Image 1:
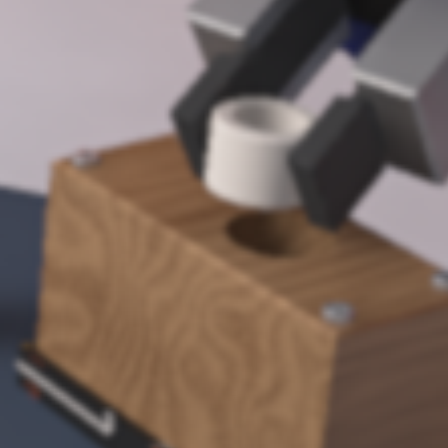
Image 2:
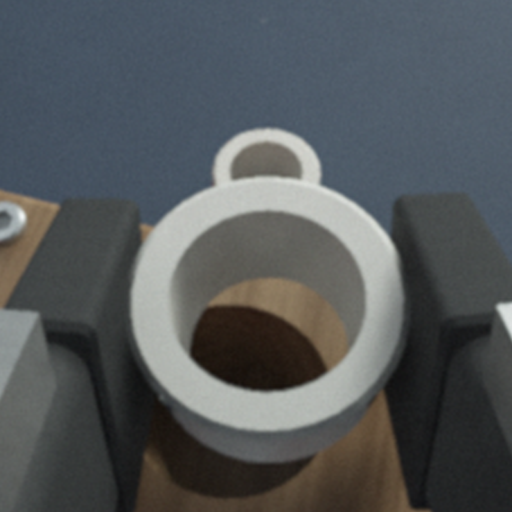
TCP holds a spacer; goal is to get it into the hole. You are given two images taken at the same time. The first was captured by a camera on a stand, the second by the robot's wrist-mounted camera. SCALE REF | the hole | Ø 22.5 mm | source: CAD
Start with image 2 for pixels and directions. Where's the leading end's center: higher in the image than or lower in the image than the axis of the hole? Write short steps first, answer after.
Leading end at (269, 349), hole at (228, 398)
Gap along the axis ≈ 10.1 mm
Pushed straight in, it lands at (269, 377)
Its miss has a component of 21.1 px up in the image
Scale that way ≈ 8.65 px/mm
Offset = 21.1 / 8.65 = 2.4 mm
Answer: higher

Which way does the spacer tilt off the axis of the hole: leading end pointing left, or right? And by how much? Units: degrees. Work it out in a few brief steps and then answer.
Leading end at (269, 349)
10 mm back along its center line: (267, 316)
If it were straight, that would be at (268, 312)
The difference has a component of 0.5 px left
At about 12.24 px/mm, that's 0.5 / 12.24 = 0.0 mm
Its back end leans asin(0.0 / 10) = 0° that way
Answer: 0°
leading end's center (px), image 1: (260, 185)
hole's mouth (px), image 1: (280, 234)
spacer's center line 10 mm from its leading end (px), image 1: (266, 139)
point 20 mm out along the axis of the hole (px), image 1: (290, 143)
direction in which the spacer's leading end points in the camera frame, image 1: [-0.06, 0.91, 0.40]
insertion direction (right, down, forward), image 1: [-0.04, 0.91, 0.42]
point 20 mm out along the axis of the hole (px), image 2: (213, 339)
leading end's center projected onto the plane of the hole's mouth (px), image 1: (255, 230)
